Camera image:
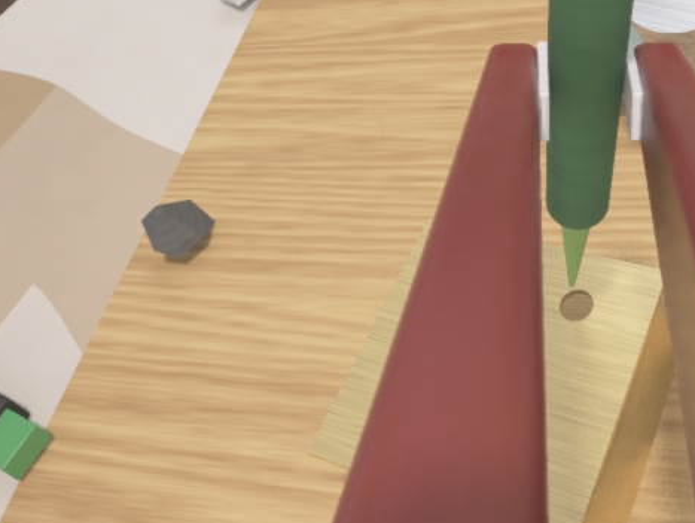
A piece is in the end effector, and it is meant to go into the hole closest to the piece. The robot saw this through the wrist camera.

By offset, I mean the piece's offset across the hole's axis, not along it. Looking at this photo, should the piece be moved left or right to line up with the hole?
It should be moved left.
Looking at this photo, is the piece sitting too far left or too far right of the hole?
It's sitting too far right.
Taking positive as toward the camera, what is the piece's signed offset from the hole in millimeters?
-1 mm
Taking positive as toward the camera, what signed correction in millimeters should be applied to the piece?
+1 mm
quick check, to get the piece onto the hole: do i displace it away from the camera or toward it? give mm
toward the camera, 1 mm
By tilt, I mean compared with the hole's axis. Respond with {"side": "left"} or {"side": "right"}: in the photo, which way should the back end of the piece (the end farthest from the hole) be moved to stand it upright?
{"side": "left"}
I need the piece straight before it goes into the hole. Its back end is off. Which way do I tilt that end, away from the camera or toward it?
Away from the camera.
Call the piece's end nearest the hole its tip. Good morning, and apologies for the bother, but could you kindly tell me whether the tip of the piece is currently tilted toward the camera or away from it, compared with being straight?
Away
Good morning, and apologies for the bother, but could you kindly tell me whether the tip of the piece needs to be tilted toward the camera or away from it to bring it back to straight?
Toward
